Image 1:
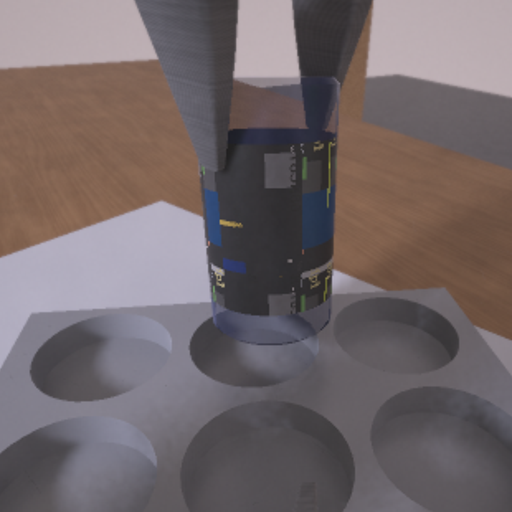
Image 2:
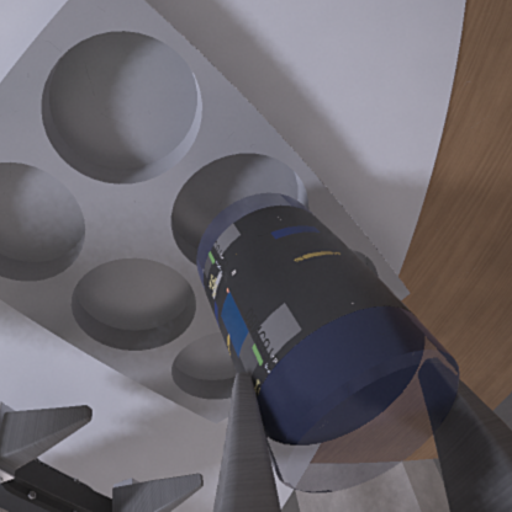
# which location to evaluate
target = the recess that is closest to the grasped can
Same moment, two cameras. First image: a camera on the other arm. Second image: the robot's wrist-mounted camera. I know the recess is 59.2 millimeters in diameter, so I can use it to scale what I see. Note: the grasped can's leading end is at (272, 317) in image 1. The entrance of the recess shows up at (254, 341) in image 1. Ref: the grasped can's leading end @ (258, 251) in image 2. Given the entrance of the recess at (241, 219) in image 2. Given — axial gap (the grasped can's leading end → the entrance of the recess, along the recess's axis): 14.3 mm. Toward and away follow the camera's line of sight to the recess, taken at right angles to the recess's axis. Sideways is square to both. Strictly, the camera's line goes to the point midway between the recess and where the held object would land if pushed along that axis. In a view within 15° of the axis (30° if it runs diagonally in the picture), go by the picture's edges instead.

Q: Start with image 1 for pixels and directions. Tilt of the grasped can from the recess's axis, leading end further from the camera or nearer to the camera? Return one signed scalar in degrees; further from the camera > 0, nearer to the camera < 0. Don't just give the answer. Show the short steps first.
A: Leading end at (272, 317)
50 mm back along its center line: (269, 204)
If it were straight, that would be at (271, 210)
The difference has a component of 7.2 px further from the camera
At about 1.02 px/mm, that's 7.2 / 1.02 = 7.1 mm
Its tail end leans asin(7.1 / 50) = 8° that way, so its leading end points nearer to the camera
Final answer: -8
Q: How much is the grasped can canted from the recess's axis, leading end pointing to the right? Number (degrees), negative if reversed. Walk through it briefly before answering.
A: Leading end at (272, 317)
50 mm back along its center line: (269, 204)
If it were straight, that would be at (271, 210)
The difference has a component of 1.3 px to the left
At about 2.59 px/mm, that's 1.3 / 2.59 = 0.5 mm
Its tail end leans asin(0.5 / 50) = 1° that way, so its leading end points to the right
Final answer: 1
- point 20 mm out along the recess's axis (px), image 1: (253, 305)
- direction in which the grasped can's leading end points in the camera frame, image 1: [0.00, 0.89, 0.46]
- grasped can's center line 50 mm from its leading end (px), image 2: (309, 327)
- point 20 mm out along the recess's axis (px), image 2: (251, 245)
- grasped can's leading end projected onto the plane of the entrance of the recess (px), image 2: (251, 232)
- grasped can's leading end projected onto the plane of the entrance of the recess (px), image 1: (272, 342)
